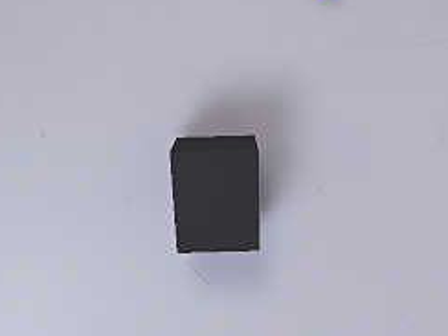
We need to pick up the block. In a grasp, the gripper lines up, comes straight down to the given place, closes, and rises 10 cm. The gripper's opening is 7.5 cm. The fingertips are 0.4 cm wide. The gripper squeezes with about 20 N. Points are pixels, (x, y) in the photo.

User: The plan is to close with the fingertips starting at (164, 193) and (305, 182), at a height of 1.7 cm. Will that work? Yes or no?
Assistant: Yes
